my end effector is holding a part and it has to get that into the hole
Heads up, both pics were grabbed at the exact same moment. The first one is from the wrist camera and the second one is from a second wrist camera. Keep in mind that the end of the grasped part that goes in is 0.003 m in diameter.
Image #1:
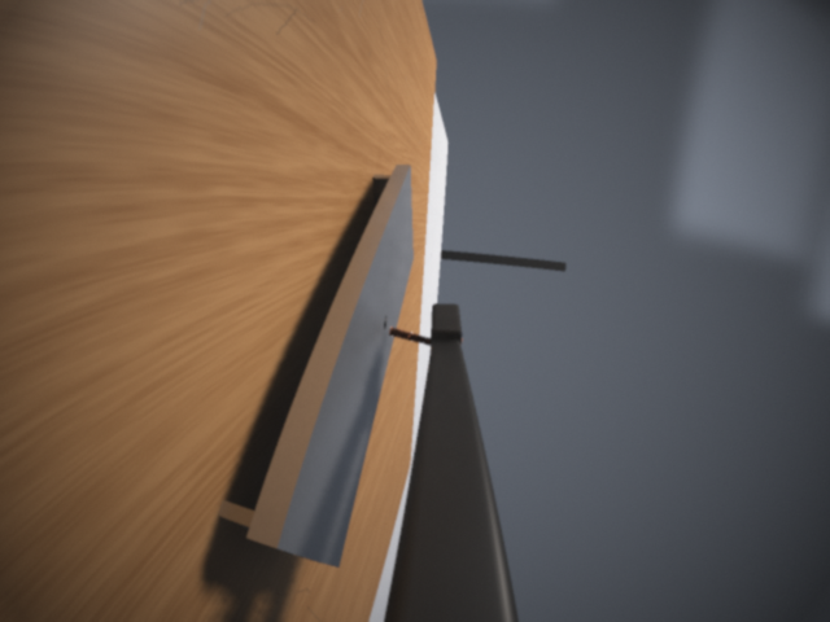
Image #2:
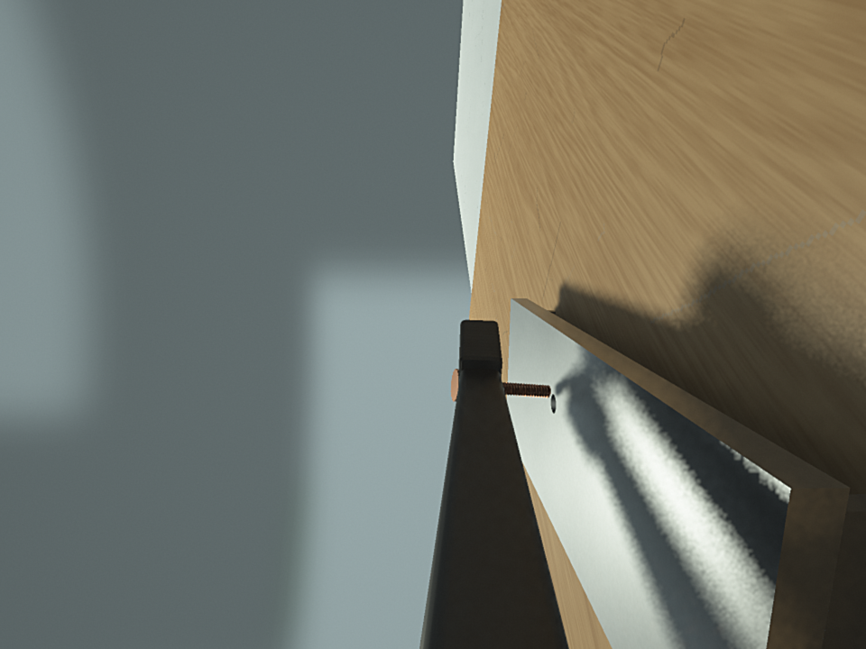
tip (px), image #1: (390, 330)
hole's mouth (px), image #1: (385, 322)
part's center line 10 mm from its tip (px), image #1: (421, 339)
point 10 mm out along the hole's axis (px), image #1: (418, 326)
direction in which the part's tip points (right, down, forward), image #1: [-0.96, -0.25, 0.13]
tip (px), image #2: (548, 391)
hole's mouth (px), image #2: (553, 403)
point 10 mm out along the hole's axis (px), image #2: (510, 404)
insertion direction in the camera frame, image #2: [1.00, 0.00, 0.04]
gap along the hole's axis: 1 mm
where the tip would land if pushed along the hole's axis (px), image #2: (554, 391)
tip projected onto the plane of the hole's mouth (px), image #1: (385, 330)
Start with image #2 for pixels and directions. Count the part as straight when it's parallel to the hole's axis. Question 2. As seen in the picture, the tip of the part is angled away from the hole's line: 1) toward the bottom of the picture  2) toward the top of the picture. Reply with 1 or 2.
1
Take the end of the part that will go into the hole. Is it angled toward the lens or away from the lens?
Away from the lens
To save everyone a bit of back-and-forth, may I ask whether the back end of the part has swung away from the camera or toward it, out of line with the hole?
Toward
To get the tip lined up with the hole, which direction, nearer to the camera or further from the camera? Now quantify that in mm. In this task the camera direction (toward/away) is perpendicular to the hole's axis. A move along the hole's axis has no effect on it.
1 mm further
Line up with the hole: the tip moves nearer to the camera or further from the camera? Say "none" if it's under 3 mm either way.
none
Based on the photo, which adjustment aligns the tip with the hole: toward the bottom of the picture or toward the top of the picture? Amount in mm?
3 mm down
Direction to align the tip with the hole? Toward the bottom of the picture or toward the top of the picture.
down
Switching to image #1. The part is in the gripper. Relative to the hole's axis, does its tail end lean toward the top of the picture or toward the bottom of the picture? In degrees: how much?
9° down
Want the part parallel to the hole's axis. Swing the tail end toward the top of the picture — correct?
yes
